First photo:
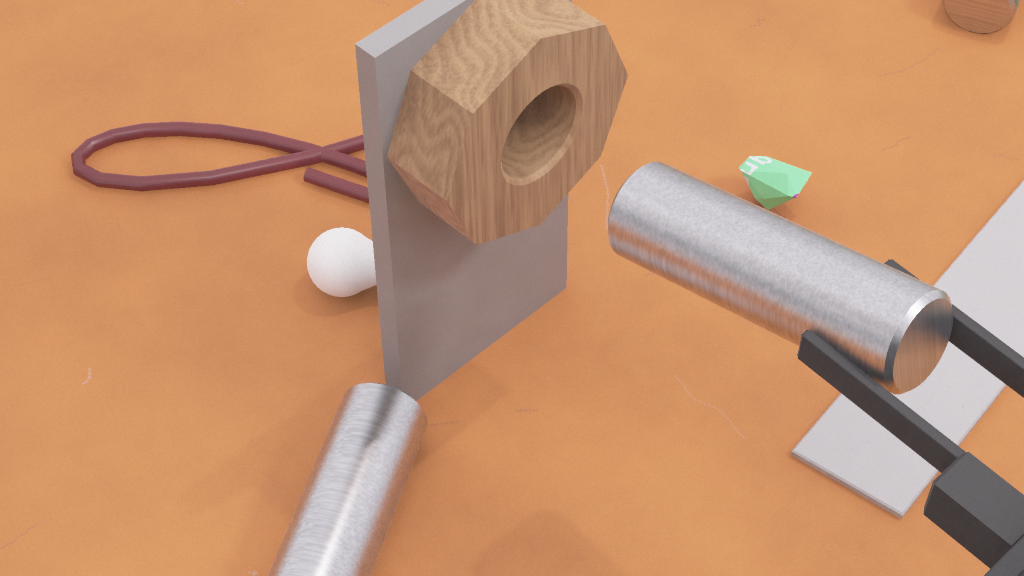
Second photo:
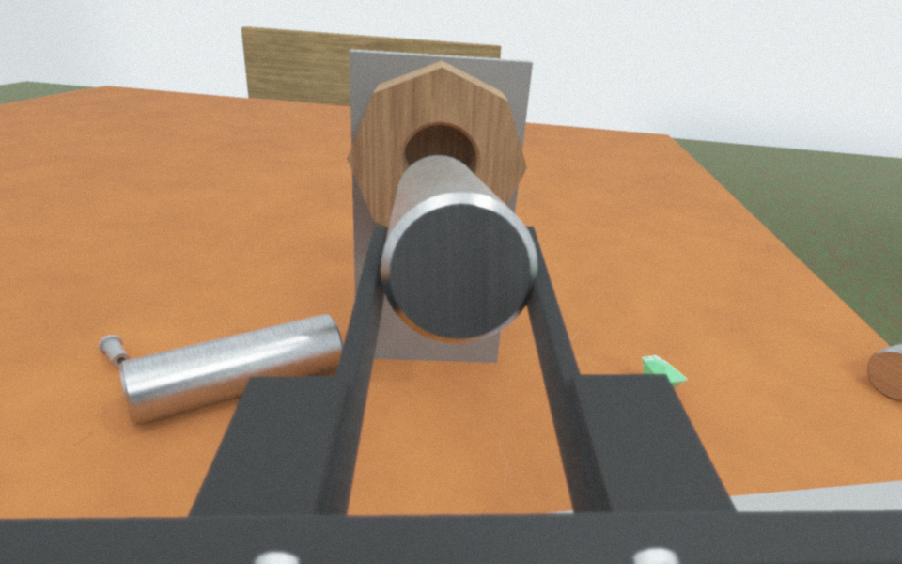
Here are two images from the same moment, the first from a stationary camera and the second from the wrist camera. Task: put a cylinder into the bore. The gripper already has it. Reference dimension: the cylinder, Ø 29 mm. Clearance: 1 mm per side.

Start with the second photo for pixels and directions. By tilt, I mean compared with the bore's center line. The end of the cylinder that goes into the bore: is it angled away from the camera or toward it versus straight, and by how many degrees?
Away from the camera, 10°
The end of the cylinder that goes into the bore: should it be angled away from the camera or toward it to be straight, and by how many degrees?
Toward the camera, 10°
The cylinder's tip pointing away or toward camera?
away
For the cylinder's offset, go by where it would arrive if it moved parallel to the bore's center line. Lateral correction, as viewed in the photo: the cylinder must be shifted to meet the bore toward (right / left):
Right
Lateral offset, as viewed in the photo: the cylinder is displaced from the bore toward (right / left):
Left
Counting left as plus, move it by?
-1.0 mm
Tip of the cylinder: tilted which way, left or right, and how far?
2° to the left
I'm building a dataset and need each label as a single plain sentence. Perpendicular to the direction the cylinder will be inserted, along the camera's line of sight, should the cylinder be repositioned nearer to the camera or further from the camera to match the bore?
It should be repositioned nearer to the camera.
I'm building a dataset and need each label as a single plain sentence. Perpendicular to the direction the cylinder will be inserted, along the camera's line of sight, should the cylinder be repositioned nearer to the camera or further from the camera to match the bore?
It should be repositioned nearer to the camera.
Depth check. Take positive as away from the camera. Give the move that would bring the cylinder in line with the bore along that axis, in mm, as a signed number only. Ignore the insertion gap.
-1.4
